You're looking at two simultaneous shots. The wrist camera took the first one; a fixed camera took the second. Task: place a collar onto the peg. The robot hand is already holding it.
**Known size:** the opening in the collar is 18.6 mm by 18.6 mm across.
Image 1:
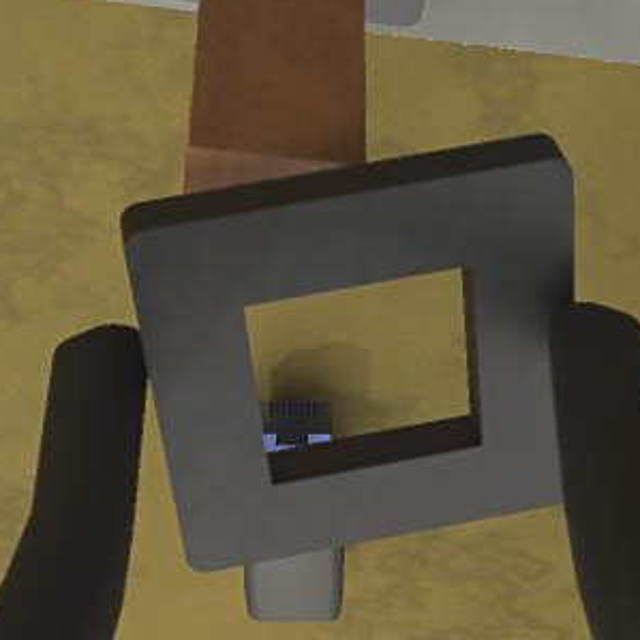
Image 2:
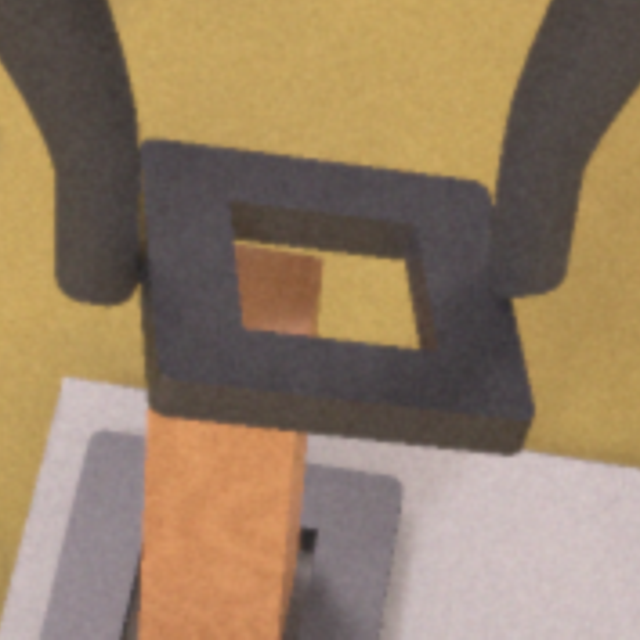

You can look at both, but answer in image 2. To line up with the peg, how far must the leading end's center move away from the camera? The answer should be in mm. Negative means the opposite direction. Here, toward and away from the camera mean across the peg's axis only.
6.4
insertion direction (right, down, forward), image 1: [0.00, -0.78, 0.63]
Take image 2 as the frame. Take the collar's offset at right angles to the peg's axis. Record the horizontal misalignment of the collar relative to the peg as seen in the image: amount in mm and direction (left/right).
8.0 mm right
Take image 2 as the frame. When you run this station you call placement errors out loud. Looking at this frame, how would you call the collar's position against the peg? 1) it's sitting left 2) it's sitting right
2
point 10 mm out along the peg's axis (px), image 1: (264, 307)
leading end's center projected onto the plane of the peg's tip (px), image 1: (357, 275)
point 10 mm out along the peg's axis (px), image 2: (242, 242)
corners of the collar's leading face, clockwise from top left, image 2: (128, 173), (475, 217), (524, 460), (147, 418)
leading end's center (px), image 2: (320, 312)
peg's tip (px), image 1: (267, 220)
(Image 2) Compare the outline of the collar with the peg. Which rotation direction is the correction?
Clockwise
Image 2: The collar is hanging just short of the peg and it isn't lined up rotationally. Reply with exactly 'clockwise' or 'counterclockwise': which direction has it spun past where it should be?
counterclockwise
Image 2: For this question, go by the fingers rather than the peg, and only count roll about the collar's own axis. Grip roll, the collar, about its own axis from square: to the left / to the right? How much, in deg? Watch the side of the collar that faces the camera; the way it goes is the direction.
1.4° right
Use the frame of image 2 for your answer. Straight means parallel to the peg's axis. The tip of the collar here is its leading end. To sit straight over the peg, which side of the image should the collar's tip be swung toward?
Right
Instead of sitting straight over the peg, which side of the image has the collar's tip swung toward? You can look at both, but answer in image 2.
Left
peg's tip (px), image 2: (238, 305)
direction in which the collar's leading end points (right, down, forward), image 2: [-0.25, 0.83, 0.49]
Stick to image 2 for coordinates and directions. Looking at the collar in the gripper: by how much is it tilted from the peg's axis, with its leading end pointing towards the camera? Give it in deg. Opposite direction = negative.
14.6
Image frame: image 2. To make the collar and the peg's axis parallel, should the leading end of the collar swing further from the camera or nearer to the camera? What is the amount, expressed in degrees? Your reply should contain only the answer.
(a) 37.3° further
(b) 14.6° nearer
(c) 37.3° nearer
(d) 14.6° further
d
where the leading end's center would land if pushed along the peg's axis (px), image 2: (315, 364)
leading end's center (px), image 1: (358, 347)
